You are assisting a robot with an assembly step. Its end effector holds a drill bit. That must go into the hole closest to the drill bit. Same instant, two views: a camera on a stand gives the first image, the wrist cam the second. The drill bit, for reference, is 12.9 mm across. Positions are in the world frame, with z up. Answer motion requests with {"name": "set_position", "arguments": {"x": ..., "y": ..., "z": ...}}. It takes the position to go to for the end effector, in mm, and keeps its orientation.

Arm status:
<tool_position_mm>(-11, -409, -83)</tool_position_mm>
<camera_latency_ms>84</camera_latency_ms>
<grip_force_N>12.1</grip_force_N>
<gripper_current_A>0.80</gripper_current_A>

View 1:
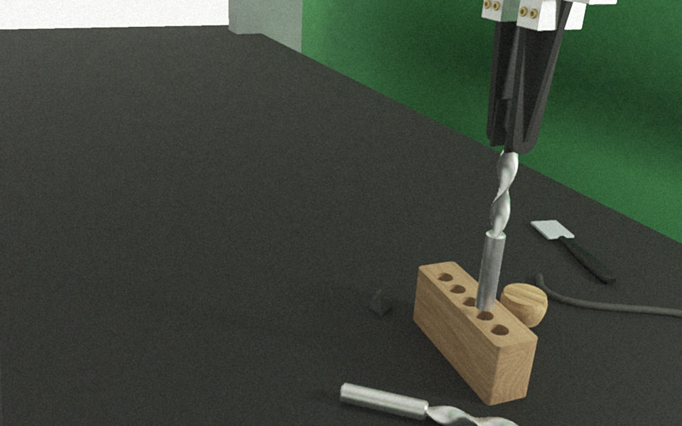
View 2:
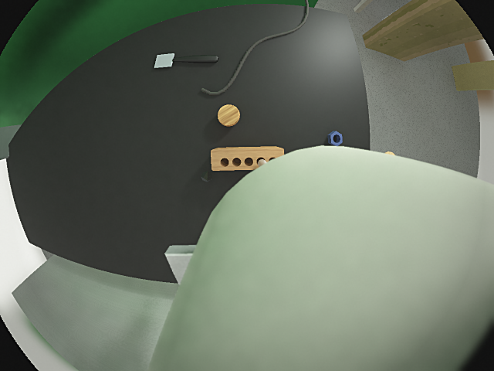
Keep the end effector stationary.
{"name": "set_position", "arguments": {"x": -11, "y": -409, "z": -83}}
